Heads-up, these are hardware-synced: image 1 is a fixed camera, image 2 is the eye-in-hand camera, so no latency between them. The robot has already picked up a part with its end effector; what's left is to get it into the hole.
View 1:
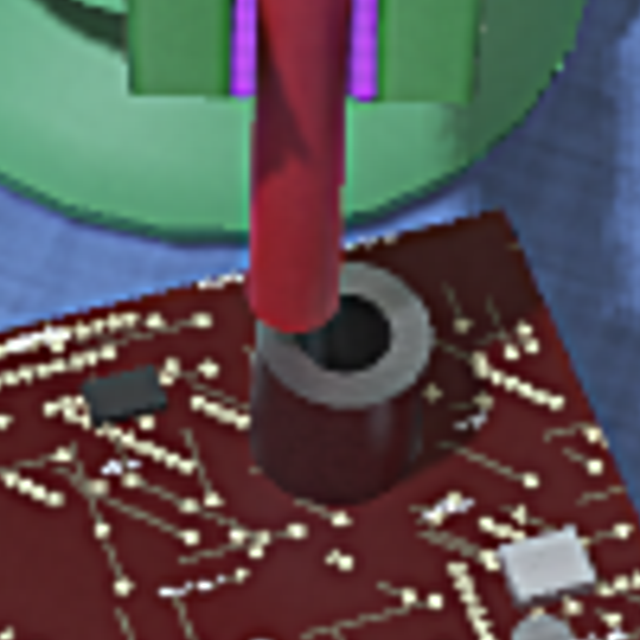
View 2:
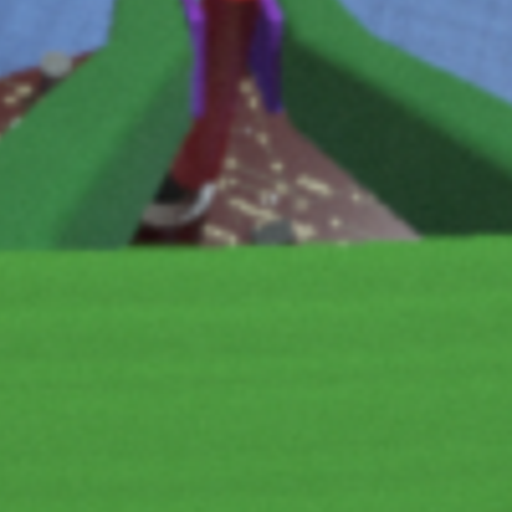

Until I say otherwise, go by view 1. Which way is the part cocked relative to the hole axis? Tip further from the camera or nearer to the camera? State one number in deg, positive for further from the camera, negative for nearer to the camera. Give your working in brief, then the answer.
If it were straight, the part would be seen about 36° from end-on
It's seen about 36° from end-on
Its rear end leans 36 - 36 = 0°
Answer: 0
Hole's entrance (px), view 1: (344,333)
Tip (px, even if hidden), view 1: (293,299)
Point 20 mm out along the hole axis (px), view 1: (360,182)
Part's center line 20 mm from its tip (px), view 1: (298,145)
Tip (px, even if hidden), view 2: (195,168)
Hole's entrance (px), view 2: (163,181)
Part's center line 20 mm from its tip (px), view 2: (210,96)
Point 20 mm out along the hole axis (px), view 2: (169,111)
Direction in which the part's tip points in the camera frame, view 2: [-0.08, 0.59, 0.80]
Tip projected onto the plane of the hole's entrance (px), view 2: (193,182)
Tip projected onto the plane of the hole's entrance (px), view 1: (290,330)
